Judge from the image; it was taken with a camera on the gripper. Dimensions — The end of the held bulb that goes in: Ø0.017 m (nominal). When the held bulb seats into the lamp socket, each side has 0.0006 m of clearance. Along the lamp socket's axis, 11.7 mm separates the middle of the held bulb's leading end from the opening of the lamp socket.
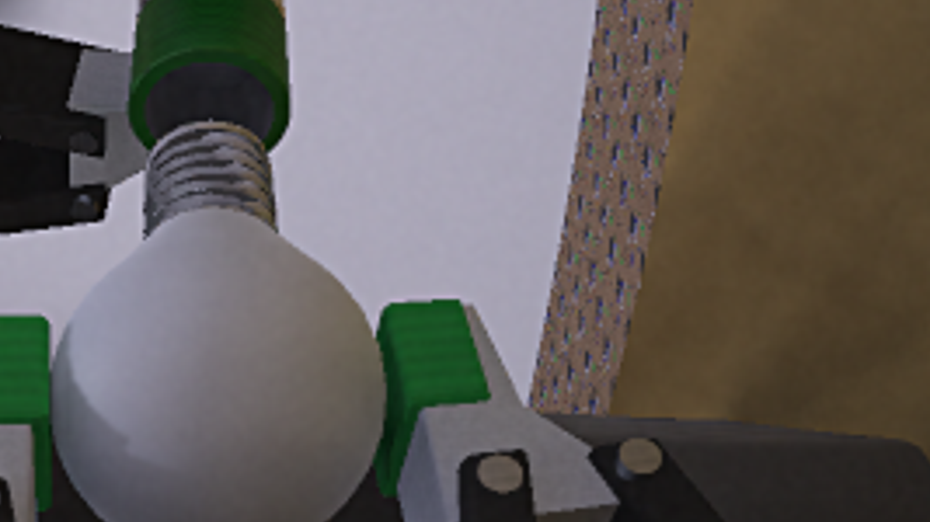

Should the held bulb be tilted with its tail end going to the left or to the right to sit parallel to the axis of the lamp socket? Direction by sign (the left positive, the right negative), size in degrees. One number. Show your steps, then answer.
Leading end at (207, 166)
50 mm back along its center line: (220, 481)
If it were straight, that would be at (197, 483)
The difference has a component of 22.9 px to the right
At about 9.71 px/mm, that's 22.9 / 9.71 = 2.4 mm
Its tail end leans asin(2.4 / 50) = 3° that way, so its leading end points to the left
Answer: 3
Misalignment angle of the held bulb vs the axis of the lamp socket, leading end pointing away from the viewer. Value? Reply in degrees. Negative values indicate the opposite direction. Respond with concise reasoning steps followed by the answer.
If it were straight, the held bulb would be seen about 42° from end-on
It's seen about 42° from end-on
Its tail end leans 42 - 42 = 0°
Answer: 0
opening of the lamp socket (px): (209, 113)
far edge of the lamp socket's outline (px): (208, 161)
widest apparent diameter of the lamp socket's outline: 129 px
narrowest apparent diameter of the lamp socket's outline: 99 px
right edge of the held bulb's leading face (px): (265, 165)
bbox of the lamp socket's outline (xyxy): [144, 61, 273, 161]
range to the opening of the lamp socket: 17.6 cm
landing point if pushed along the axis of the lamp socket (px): (209, 110)
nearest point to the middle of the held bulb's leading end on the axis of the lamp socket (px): (208, 169)
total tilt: 3°
